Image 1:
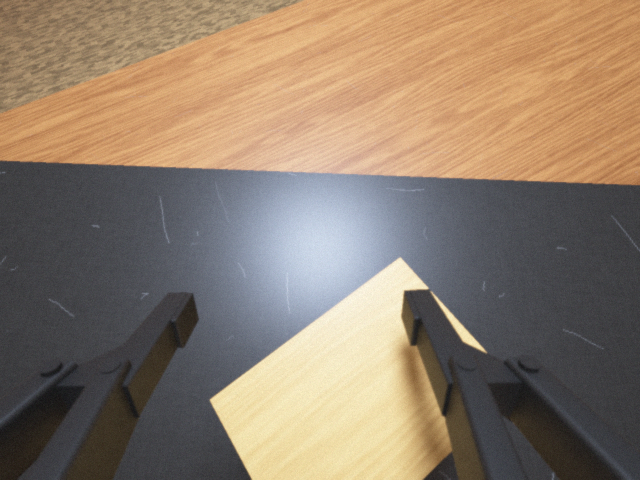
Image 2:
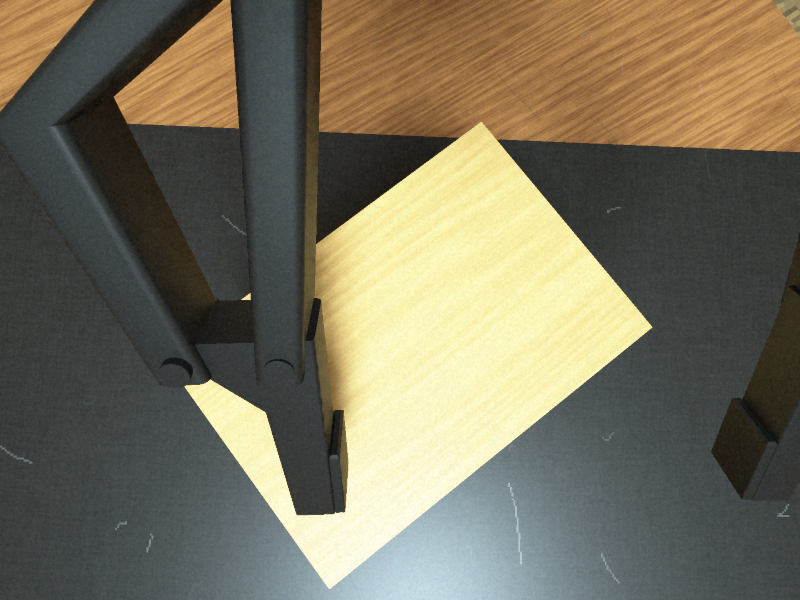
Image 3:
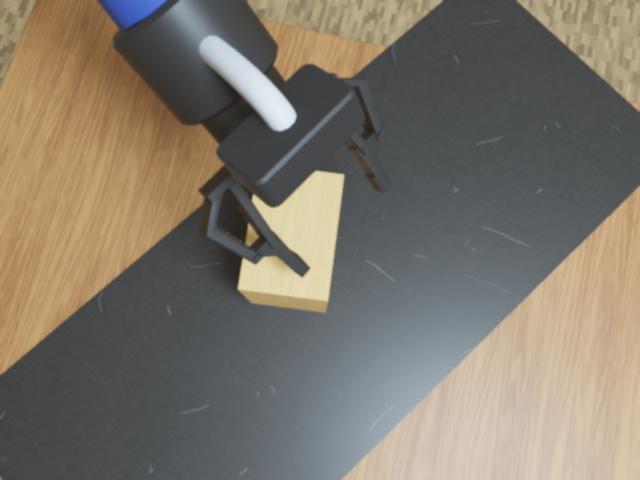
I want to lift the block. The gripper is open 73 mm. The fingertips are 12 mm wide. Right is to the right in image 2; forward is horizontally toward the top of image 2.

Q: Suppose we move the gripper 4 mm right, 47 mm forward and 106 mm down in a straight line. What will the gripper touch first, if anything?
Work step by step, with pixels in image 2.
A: Path of the gripper's tip: (536, 481) to (475, 307)
Height above the table: 108 mm to 2 mm
After 18 mm, a finger hits the block at (320, 422).
Answer: The block
